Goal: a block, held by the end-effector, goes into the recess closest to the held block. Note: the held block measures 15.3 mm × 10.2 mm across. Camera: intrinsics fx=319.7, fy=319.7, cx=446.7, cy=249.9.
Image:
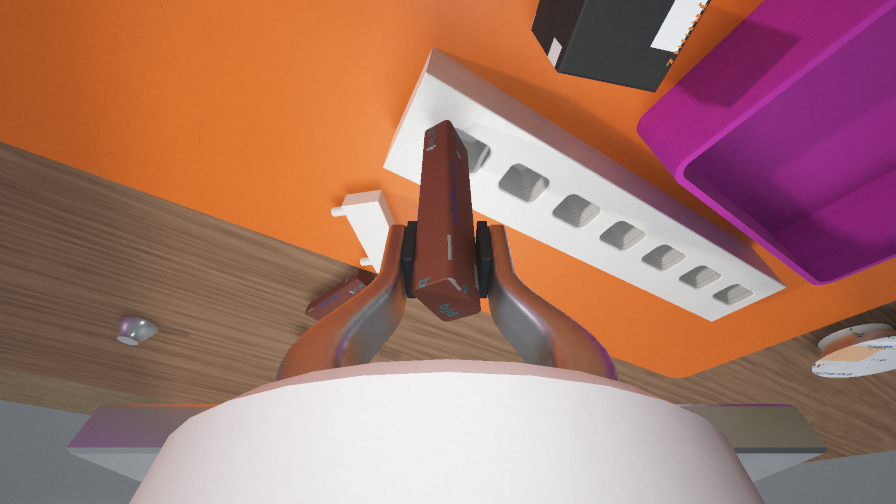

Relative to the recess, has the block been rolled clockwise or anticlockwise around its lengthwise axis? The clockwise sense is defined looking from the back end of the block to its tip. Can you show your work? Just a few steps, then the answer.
Across its tip, its midline runs from [434, 149] to [459, 136]
Matched to the recess, that would run from [439, 154] to [453, 131]
So it's rolled about 33° clockwise
Answer: clockwise

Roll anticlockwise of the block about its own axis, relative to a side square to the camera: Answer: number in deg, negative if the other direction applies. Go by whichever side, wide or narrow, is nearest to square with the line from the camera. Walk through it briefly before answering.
Across its tip, its midline runs from [434, 149] to [459, 136]
Square to the camera, that would run from [432, 143] to [460, 142]
So it's rolled about 28° anticlockwise
Answer: +28

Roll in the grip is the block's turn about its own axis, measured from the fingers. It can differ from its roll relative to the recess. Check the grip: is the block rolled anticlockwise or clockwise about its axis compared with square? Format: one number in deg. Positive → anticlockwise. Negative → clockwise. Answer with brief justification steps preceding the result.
Across its tip, its midline runs from [434, 149] to [459, 136]
Square in the fingers, that would run from [432, 143] to [460, 143]
So it's rolled about 29° anticlockwise
Answer: +29

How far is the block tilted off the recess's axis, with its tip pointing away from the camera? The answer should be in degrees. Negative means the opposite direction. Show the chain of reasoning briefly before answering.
If it were straight, the block would be seen about 27° from end-on
It's seen about 30° from end-on
Its back end leans 30 - 27 = 3° further from the camera, so its tip points nearer to the camera
Answer: -3

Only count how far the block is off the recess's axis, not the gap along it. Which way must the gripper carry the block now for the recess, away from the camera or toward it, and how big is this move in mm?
Away from the camera, 6.0 mm.

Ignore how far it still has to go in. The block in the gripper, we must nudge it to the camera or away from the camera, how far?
Away from the camera, 6.0 mm.

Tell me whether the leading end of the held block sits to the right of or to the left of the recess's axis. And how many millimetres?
6.4 mm left

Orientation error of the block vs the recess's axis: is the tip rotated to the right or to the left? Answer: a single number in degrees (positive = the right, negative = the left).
-3

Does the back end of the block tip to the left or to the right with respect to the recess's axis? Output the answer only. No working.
right

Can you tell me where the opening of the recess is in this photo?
[463, 152]

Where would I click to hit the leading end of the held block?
[446, 143]

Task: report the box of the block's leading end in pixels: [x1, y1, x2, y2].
[422, 117, 469, 165]

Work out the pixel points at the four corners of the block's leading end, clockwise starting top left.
[422, 131], [448, 117], [469, 153], [444, 165]

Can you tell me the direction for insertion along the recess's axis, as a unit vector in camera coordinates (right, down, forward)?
[0.04, -0.71, 0.70]

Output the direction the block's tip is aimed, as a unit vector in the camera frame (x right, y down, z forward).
[0.00, -0.75, 0.66]

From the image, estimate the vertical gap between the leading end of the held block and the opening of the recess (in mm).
4.8

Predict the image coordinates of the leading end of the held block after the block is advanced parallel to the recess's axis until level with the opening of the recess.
[447, 136]

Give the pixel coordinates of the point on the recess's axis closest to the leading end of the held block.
[463, 159]
